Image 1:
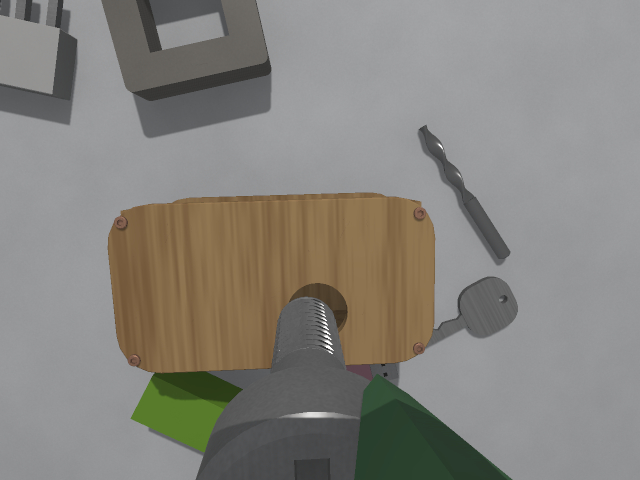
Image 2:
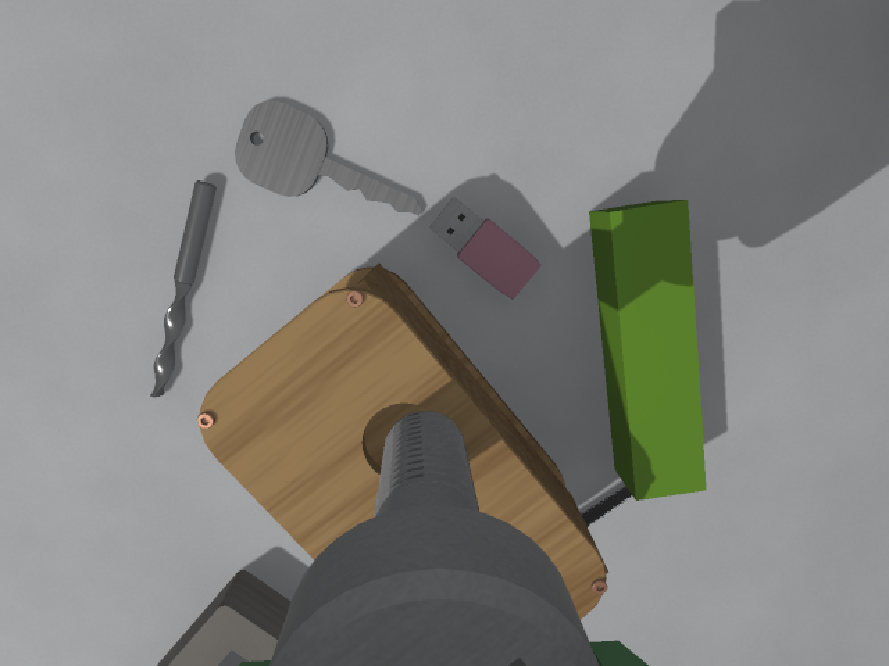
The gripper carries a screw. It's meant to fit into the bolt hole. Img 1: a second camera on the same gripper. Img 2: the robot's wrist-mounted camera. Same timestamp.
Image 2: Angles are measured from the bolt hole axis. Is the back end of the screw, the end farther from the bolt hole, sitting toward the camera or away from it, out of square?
Toward the camera
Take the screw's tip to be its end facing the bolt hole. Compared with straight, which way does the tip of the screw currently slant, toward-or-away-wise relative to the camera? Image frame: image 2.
Away from the camera
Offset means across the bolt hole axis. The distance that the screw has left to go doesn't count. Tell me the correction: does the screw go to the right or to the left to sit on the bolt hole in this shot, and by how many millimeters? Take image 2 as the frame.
To the left, 5.0 millimeters
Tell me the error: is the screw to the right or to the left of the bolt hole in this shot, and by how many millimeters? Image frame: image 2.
To the right, 5.0 millimeters
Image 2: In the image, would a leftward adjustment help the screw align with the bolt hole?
Yes
